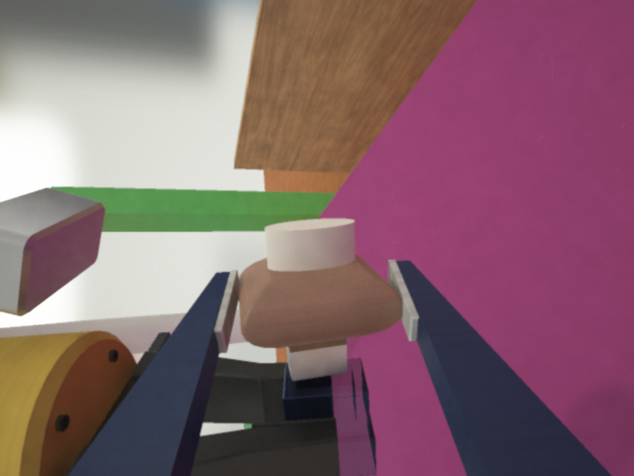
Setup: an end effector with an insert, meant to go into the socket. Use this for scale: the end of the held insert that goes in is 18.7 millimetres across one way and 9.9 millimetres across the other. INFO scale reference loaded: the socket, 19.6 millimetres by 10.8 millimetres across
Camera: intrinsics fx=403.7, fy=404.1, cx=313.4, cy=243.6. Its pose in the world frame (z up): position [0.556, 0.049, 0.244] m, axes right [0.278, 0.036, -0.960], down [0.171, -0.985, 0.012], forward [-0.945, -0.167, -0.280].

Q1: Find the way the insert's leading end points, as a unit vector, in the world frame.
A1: [-0.09, -0.99, -0.11]
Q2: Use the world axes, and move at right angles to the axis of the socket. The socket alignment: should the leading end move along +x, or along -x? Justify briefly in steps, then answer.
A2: Move right ≈ 2.4 mm, along [0.26, 0.11, -0.96]
Move to the far side ≈ -1.1 mm, along [-0.96, 0.16, -0.24]
x: 2.4 × 0.26 + -1.1 × -0.96 = 1.7 mm
So: +x
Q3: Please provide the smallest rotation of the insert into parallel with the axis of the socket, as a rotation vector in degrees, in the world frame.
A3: [2, 0, -2]
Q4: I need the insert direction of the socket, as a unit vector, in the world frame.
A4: [-0.13, -0.98, -0.15]
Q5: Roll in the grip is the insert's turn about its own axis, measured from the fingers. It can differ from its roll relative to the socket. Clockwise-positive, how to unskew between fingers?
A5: +10°
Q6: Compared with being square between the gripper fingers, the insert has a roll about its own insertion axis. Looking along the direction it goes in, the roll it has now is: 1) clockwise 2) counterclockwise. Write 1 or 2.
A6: 2
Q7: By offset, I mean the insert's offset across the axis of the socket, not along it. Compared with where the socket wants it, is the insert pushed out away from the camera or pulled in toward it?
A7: Pushed out
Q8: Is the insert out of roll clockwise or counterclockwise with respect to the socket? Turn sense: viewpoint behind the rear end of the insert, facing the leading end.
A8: counterclockwise
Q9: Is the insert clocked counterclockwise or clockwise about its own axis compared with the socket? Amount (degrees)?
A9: 10 degrees counterclockwise
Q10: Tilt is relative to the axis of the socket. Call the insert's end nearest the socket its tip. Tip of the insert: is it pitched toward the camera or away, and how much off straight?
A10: Toward, 3°
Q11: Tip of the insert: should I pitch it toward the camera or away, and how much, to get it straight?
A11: Away, 3°
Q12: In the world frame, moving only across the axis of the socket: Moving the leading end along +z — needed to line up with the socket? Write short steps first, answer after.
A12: Move right ≈ 2.4 mm, along [0.26, 0.11, -0.96]
Move to the far side ≈ -1.1 mm, along [-0.96, 0.16, -0.24]
z: 2.4 × -0.96 + -1.1 × -0.24 = -2.0 mm
So: no
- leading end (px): (316, 368)
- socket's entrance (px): (324, 376)
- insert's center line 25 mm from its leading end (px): (313, 301)
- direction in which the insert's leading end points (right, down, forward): [0.04, 0.96, 0.28]
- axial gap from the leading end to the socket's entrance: 2.5 mm
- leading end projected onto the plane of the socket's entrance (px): (317, 375)
